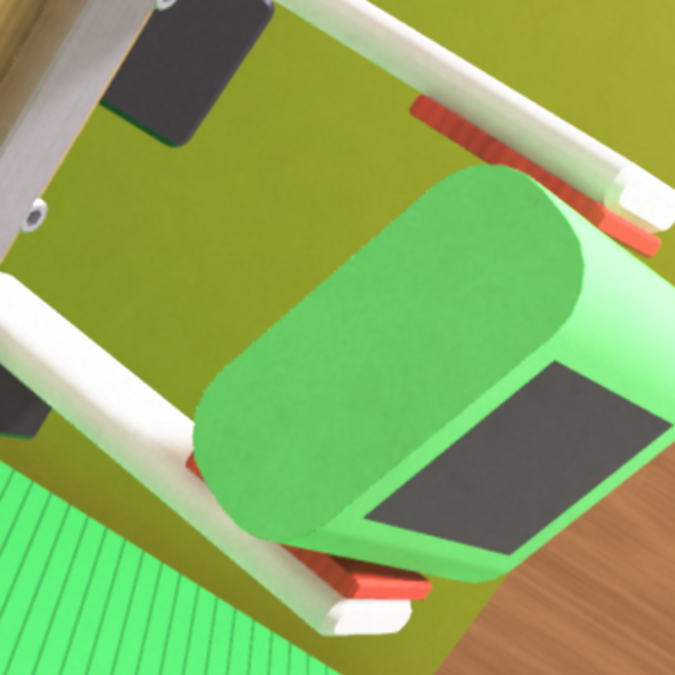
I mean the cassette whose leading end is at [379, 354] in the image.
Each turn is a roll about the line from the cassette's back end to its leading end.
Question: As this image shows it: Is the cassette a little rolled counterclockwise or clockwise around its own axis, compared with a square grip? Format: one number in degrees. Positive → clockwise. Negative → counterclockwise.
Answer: +16
